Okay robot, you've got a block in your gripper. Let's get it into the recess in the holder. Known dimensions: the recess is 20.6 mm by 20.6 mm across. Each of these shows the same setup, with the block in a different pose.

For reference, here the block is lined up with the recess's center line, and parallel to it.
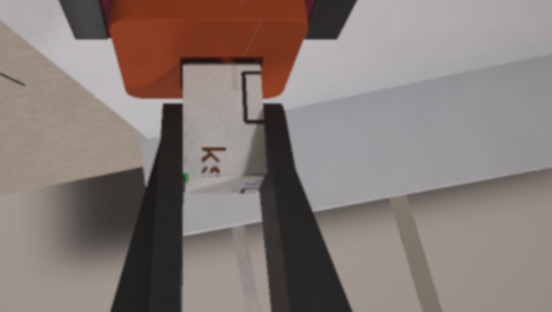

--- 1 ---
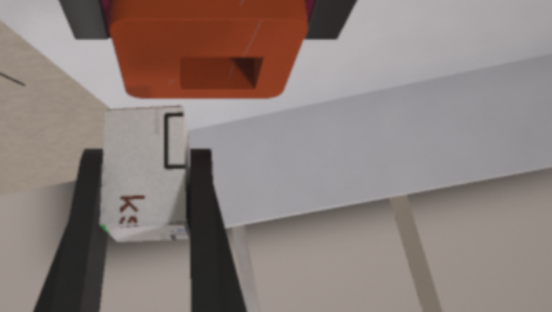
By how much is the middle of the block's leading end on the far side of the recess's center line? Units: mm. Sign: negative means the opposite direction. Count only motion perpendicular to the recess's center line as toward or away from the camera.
+1.7
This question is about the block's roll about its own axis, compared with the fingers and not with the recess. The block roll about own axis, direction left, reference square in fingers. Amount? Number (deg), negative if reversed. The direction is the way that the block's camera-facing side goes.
+4
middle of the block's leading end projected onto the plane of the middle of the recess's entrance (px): [150, 76]
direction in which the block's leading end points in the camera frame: [-0.03, -0.88, 0.47]

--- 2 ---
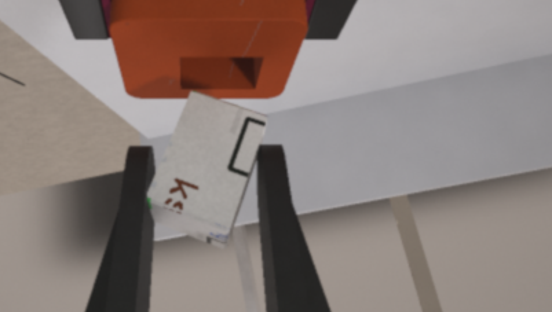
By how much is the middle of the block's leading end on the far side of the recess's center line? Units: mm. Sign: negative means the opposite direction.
-3.0
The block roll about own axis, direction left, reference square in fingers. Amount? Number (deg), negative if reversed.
-1
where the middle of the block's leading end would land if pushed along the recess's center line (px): [226, 69]
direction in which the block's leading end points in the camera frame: [0.36, -0.80, 0.47]

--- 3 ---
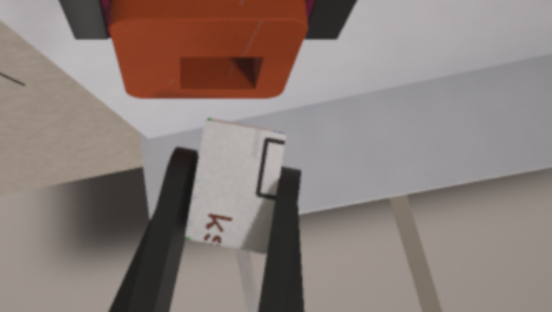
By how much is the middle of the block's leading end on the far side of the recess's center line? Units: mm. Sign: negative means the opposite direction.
-0.9
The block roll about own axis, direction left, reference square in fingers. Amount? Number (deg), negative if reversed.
-7
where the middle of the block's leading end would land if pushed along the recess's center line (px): [241, 72]
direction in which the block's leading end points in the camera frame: [0.18, -0.98, 0.13]

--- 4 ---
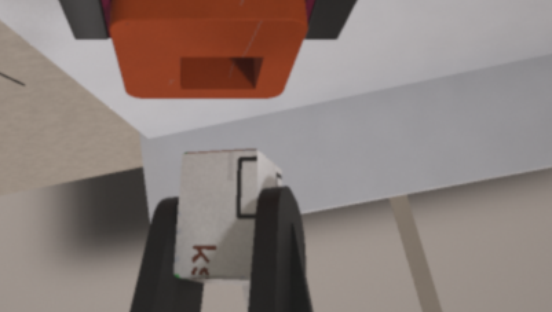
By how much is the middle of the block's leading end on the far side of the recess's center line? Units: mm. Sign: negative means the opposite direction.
+1.7
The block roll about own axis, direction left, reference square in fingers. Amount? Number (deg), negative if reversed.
0
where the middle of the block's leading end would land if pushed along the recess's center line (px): [230, 76]
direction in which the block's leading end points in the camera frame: [0.06, -0.90, 0.43]
